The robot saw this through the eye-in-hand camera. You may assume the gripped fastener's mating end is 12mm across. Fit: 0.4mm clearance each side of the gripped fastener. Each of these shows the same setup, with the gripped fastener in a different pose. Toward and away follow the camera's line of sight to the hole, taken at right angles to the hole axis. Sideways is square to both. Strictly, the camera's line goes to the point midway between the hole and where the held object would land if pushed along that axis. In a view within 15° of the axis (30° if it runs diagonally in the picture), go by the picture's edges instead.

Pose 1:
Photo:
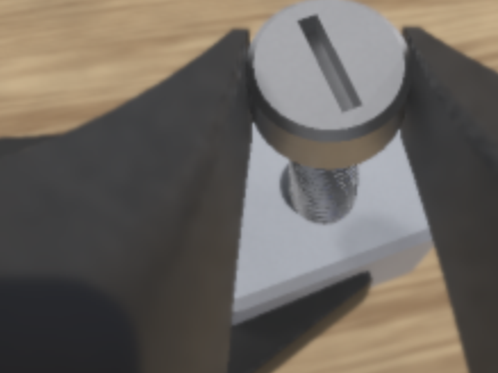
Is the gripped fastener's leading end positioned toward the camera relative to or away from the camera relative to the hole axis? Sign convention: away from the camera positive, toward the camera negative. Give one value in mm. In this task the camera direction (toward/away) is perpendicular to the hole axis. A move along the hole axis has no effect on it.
-5.9
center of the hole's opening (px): (312, 185)
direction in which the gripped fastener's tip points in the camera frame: [0.01, 0.58, 0.81]

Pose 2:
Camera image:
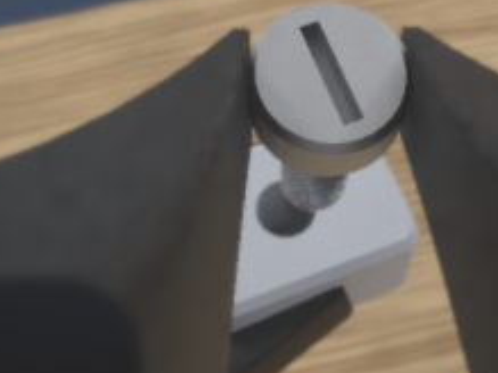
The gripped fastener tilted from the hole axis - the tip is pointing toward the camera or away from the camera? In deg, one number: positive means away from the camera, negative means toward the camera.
+6
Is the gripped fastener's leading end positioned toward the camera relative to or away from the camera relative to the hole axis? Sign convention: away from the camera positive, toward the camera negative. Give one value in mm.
-6.9
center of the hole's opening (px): (285, 208)
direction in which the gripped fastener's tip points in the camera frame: [-0.03, 0.51, 0.86]

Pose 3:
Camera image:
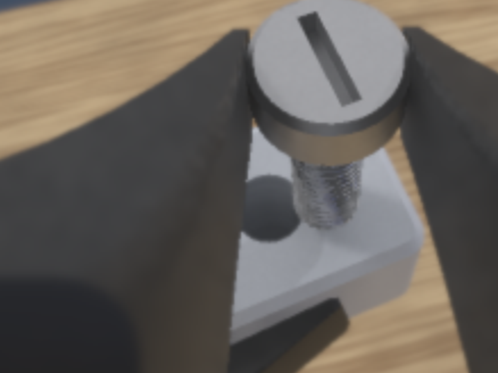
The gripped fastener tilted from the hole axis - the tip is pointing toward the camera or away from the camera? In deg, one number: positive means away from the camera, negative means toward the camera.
-2
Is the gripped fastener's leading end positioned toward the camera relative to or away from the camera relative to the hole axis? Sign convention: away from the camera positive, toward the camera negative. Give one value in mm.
0.0
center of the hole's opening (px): (268, 207)
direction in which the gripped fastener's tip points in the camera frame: [0.02, 0.61, 0.79]

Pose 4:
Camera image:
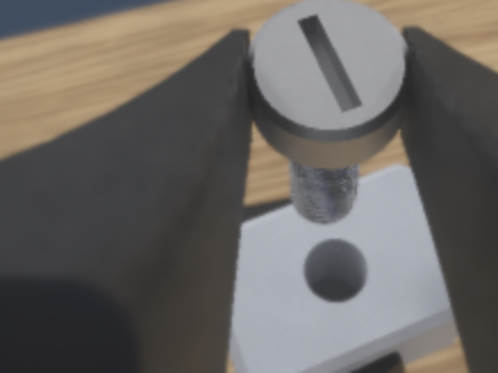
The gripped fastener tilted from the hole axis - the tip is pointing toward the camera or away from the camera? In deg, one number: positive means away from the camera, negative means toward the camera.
0
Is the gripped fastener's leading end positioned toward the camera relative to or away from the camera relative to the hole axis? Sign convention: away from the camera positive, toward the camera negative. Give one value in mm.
+4.4
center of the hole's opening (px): (335, 270)
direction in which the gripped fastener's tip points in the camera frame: [0.01, 0.58, 0.81]

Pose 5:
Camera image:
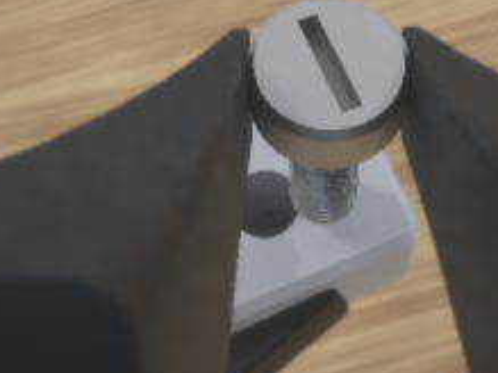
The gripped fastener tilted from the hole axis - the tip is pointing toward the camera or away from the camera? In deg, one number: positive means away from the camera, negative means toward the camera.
-4
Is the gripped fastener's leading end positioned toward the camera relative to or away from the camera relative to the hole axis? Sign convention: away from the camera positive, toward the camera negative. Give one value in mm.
-2.1
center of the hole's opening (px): (264, 203)
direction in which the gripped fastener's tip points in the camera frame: [0.01, 0.58, 0.81]

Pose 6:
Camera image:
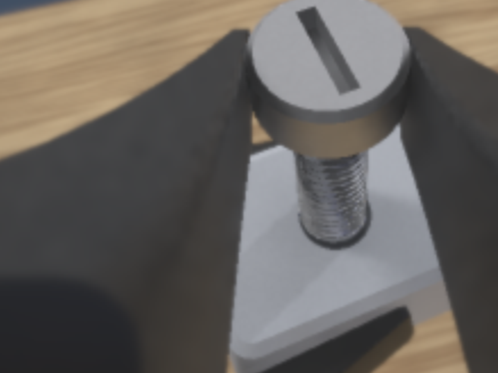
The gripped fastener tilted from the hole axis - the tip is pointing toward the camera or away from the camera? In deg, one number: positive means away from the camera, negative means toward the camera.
-7
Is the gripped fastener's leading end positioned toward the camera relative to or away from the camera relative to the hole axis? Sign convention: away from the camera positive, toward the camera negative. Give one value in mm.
0.0
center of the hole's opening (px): (334, 214)
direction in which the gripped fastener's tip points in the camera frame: [0.05, 0.67, 0.74]

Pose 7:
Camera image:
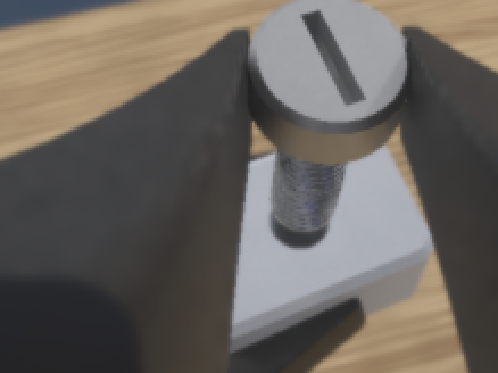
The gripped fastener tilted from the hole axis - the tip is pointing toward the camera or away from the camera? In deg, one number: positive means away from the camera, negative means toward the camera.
-2
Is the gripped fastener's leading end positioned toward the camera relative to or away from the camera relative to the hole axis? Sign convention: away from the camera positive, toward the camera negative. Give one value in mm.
-8.6
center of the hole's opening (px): (299, 219)
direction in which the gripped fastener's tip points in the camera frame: [-0.08, 0.62, 0.78]

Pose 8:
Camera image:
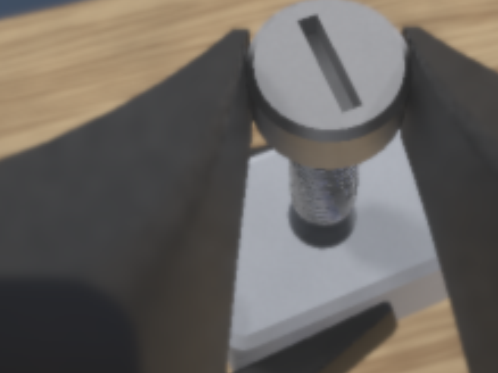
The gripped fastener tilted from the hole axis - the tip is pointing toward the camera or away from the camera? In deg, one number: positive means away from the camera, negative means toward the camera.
0
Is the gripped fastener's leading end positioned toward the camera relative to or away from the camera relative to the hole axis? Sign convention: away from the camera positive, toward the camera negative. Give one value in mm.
0.0
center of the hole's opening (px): (322, 214)
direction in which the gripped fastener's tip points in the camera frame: [0.01, 0.58, 0.81]
